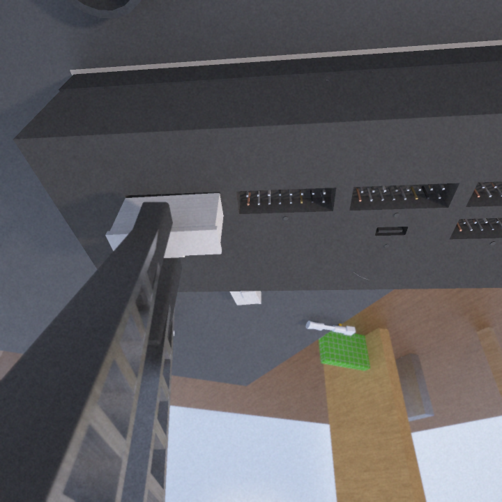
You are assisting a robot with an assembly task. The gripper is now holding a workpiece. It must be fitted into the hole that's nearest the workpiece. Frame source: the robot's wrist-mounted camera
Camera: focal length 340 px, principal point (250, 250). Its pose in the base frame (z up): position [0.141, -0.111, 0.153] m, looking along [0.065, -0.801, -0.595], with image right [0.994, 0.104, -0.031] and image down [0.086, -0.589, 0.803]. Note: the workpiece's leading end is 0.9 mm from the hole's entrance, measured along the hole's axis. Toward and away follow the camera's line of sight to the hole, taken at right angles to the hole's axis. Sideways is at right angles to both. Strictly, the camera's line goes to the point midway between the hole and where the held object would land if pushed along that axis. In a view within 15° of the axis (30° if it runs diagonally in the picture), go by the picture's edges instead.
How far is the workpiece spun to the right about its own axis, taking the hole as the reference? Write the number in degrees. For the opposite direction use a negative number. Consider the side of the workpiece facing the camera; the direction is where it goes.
0
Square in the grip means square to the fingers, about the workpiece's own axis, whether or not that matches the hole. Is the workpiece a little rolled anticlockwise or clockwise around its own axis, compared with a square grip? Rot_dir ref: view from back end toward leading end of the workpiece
Anticlockwise
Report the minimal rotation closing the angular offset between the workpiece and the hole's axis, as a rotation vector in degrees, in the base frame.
[4, -1, 0]
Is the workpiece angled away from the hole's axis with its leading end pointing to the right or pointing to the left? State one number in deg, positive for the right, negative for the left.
0
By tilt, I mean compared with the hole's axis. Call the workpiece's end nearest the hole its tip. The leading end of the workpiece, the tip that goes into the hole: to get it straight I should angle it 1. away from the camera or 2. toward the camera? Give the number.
2
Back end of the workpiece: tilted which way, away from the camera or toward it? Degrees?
Toward the camera, 4°
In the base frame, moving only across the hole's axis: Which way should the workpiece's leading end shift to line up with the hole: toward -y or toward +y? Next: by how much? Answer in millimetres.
-y, 0.2 mm
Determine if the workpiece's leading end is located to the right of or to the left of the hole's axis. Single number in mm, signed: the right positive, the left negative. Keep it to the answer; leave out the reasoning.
0.2
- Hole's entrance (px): (175, 205)
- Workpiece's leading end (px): (175, 206)
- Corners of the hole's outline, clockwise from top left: (124, 195), (219, 191), (223, 214), (134, 217)
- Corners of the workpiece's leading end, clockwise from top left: (125, 197), (219, 192), (223, 215), (134, 219)
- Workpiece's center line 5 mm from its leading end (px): (173, 214)
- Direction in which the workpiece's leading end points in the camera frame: [0.01, -0.70, 0.71]
